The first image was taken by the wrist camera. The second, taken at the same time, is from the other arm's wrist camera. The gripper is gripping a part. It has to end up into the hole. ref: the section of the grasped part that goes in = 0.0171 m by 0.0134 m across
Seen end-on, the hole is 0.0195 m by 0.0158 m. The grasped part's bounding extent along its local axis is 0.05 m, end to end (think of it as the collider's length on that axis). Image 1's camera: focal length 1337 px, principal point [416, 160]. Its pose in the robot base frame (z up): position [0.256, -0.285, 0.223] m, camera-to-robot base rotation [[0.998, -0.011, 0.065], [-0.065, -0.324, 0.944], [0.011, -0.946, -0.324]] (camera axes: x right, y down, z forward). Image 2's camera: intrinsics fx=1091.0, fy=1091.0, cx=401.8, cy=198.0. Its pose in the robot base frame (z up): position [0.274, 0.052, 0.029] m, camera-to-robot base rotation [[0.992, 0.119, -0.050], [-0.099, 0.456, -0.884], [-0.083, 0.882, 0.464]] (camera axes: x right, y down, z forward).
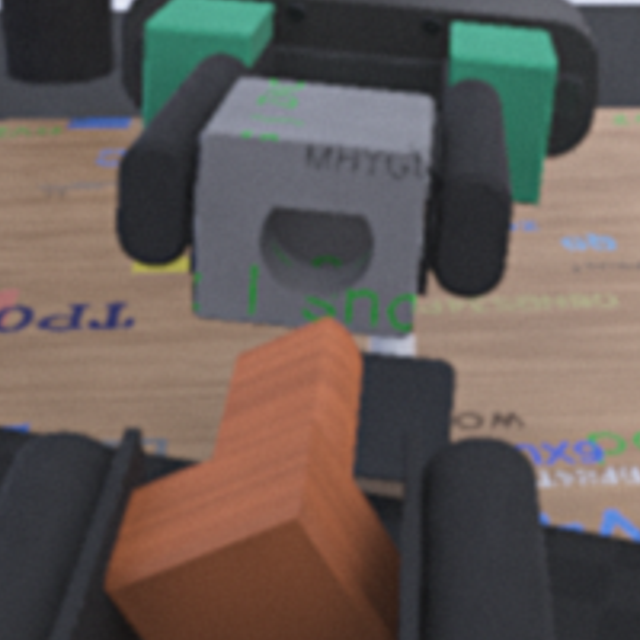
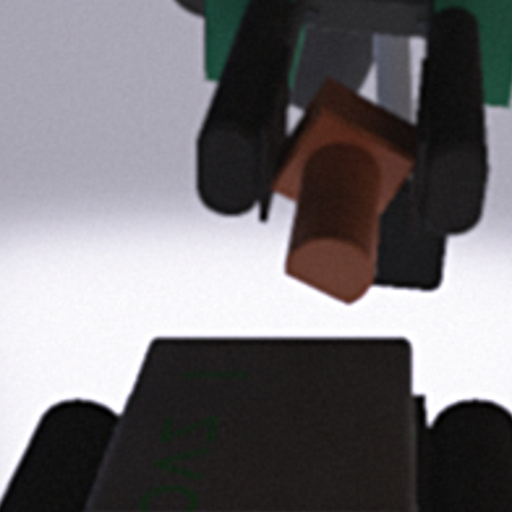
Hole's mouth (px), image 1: [316, 244]
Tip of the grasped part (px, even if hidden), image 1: [299, 360]
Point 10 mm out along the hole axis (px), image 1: [310, 266]
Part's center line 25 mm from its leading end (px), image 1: [280, 475]
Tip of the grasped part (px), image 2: [328, 275]
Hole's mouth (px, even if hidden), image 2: [295, 423]
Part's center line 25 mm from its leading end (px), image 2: [338, 201]
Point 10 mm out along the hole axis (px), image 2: [301, 384]
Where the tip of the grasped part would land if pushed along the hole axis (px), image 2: [310, 422]
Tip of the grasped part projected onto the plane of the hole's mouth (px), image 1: [329, 246]

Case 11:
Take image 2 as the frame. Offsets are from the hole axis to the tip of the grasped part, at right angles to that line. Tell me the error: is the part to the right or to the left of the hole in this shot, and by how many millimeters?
To the right, 2.1 millimeters

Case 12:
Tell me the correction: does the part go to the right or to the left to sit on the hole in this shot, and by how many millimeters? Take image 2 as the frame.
To the left, 2.1 millimeters

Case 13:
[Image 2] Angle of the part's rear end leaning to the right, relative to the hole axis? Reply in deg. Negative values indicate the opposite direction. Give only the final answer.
1

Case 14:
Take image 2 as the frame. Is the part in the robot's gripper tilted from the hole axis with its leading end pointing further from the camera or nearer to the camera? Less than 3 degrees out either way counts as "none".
Further

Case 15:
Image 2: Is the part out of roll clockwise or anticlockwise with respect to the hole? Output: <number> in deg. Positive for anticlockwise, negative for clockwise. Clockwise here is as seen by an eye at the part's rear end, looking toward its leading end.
32
